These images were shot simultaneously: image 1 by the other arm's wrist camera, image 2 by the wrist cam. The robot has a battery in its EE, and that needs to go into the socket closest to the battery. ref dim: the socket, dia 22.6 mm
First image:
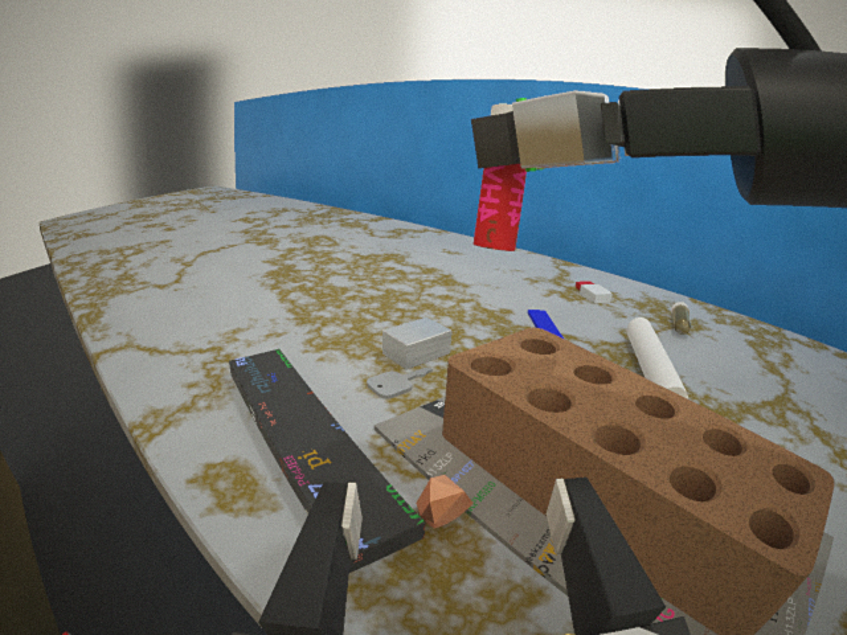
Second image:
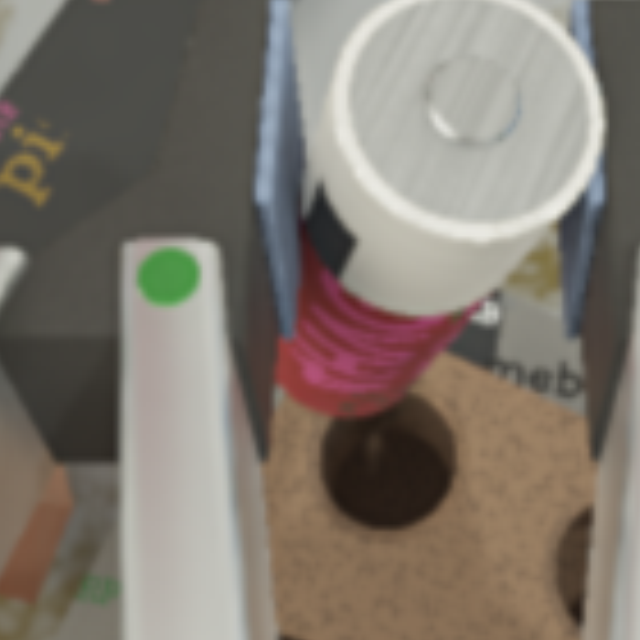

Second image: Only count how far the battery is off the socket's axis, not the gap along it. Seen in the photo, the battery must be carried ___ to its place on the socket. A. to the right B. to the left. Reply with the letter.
A
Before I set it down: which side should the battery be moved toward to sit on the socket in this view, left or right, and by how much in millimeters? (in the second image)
Right, 3 millimeters
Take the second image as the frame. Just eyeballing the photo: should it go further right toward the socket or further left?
It should go further right.
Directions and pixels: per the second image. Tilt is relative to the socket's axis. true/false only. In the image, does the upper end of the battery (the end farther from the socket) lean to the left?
false
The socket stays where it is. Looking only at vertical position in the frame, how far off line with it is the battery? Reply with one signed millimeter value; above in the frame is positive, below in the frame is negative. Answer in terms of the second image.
+5 mm
